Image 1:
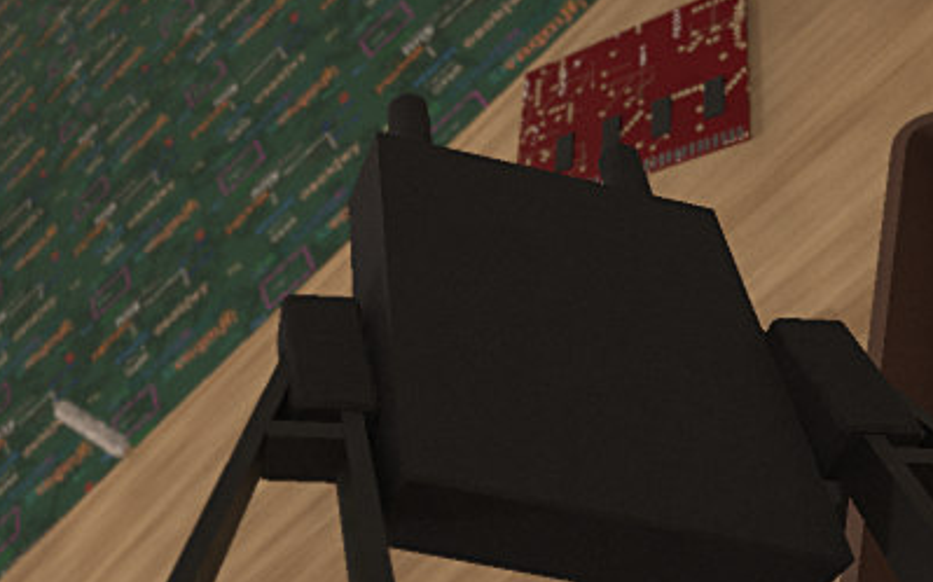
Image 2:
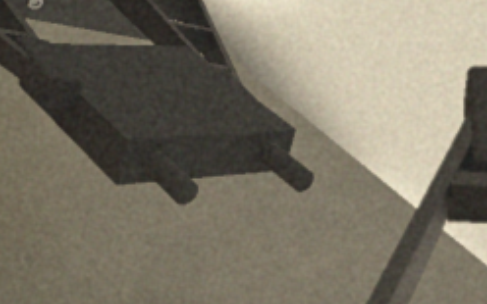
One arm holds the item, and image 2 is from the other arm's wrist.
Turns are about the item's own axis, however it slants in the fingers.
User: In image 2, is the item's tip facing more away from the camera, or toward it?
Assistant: toward

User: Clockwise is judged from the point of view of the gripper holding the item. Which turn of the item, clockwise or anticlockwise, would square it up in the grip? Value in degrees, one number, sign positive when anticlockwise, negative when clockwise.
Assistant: 9
